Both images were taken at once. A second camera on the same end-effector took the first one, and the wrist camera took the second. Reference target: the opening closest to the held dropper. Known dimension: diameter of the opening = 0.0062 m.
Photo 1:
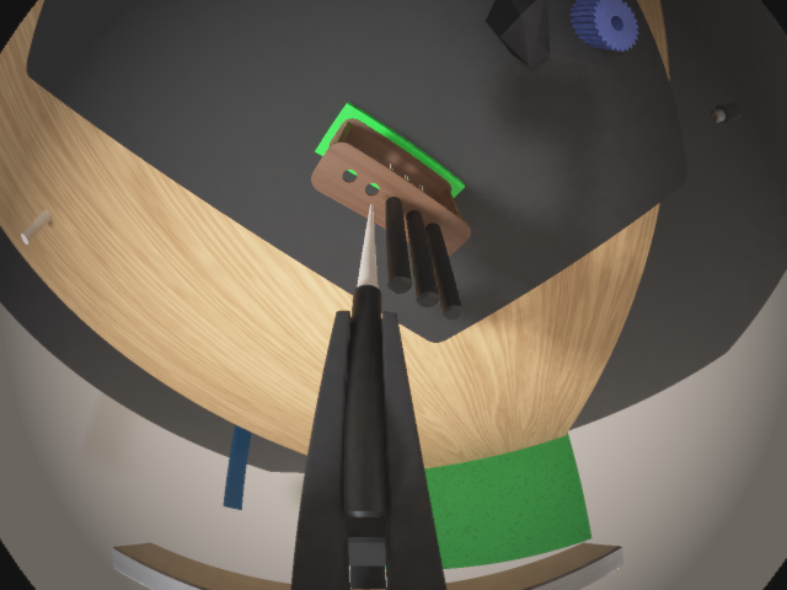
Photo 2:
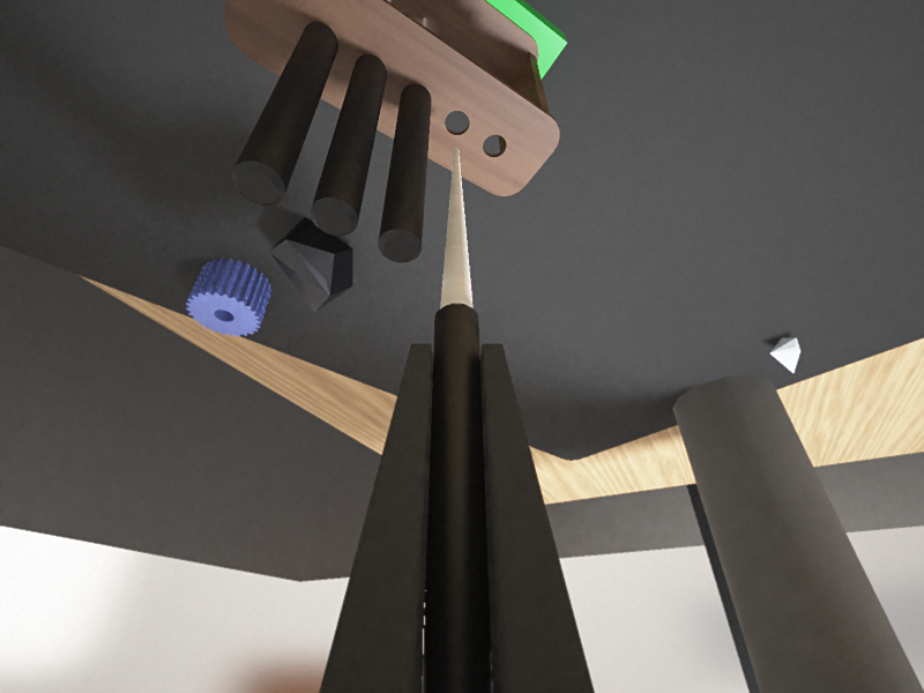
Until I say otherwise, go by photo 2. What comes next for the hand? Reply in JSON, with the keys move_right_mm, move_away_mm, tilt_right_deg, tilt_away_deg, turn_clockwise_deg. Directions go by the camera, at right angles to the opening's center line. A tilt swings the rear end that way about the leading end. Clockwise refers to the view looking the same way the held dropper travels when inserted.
{"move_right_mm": 0.2, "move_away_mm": 0.5, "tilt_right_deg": 0, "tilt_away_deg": -1, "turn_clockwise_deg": 0}
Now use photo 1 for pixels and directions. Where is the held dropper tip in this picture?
(371, 205)
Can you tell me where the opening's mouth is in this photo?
(372, 189)
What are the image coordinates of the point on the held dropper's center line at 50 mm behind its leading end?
(367, 294)
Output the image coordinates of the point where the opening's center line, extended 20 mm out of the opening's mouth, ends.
(370, 212)
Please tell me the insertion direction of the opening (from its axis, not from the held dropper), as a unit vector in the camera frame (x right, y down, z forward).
[-0.05, -0.72, 0.69]
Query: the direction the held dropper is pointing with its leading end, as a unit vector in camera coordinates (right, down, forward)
[-0.05, -0.71, 0.70]
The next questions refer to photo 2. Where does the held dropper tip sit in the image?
(456, 150)
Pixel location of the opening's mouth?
(457, 123)
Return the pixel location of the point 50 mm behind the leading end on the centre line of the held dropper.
(456, 317)
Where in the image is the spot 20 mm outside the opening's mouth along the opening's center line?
(457, 169)
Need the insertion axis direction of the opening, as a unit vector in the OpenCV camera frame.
[0.00, -0.82, 0.57]
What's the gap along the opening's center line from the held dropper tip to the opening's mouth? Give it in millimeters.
13.2 mm
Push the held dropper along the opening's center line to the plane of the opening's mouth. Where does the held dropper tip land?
(456, 121)
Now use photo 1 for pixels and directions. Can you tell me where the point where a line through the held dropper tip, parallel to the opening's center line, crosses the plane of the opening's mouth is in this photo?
(372, 190)
